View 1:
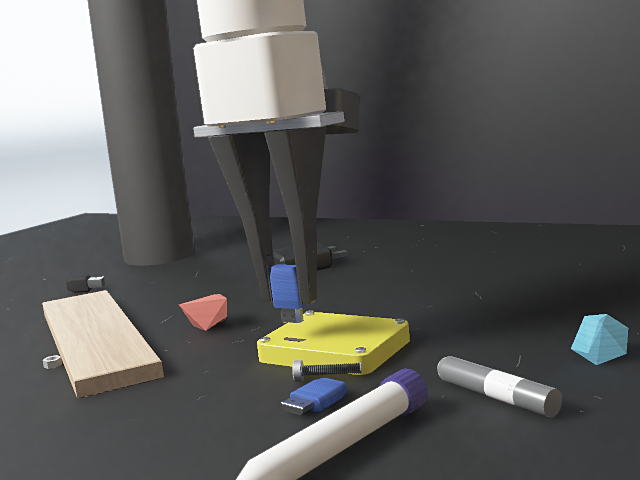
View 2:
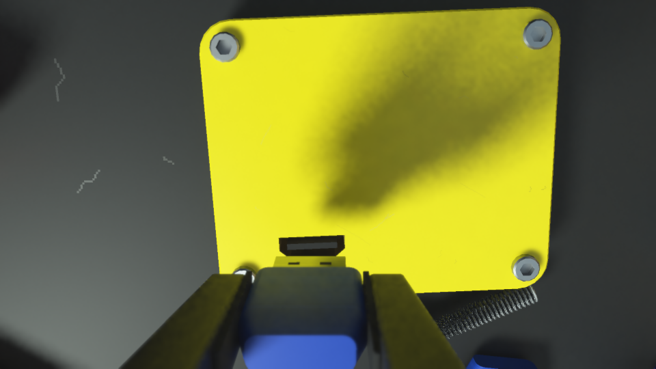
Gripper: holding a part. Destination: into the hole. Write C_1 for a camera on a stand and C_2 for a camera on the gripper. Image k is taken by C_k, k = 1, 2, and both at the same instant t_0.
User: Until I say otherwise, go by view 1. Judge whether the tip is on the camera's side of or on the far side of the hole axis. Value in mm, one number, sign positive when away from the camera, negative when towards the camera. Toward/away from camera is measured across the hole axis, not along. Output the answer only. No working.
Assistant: 0

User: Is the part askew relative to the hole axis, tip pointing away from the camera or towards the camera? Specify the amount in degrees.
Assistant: towards, 1°

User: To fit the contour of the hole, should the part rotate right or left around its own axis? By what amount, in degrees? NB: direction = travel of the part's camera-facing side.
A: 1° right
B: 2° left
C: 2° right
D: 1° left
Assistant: C

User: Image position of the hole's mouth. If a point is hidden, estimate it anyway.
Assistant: (293, 339)

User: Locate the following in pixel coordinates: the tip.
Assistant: (291, 321)

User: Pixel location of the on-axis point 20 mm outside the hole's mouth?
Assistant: (290, 306)

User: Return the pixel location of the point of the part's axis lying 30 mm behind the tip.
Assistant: (285, 271)

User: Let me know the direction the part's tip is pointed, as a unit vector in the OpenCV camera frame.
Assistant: [0.12, 0.97, 0.19]

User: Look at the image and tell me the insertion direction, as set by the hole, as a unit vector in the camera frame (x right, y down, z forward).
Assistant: [0.10, 0.97, 0.21]

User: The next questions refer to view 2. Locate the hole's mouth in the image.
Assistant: (312, 247)

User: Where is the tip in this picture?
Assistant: (310, 266)

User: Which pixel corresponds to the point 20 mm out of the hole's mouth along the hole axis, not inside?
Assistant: (310, 284)

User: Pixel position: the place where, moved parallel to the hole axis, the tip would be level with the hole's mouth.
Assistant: (311, 247)

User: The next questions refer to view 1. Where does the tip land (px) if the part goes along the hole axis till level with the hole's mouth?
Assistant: (293, 339)

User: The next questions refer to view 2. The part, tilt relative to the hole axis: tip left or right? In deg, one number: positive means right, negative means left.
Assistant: 2

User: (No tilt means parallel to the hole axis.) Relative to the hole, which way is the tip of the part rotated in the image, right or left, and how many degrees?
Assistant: Right, 2 degrees

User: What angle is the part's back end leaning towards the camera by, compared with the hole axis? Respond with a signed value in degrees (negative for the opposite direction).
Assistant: 0
